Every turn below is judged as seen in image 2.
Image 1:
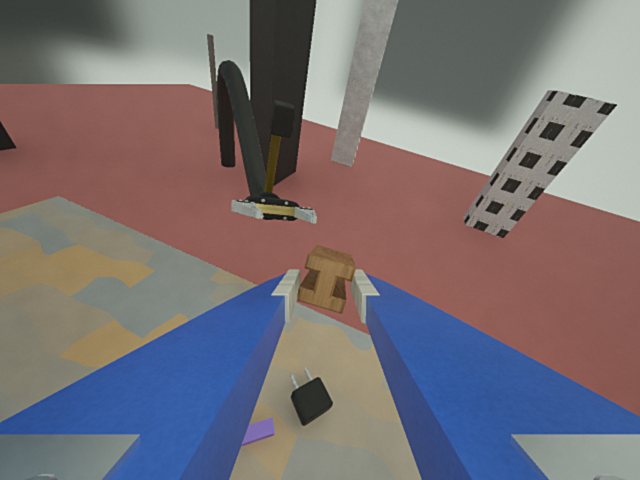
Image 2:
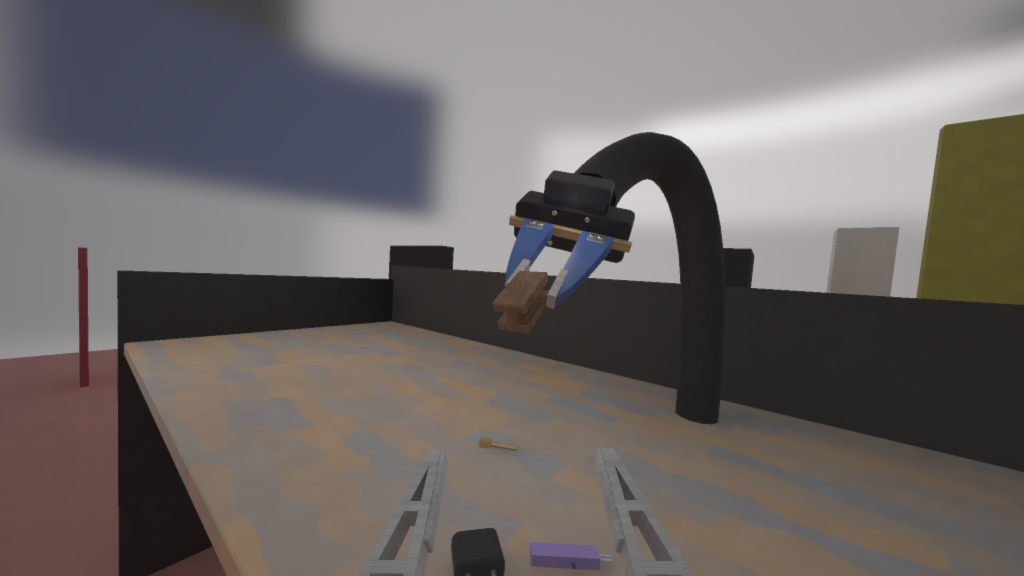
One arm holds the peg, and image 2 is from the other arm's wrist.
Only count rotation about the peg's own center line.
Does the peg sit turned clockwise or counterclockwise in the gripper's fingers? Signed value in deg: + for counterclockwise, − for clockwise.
+15.6
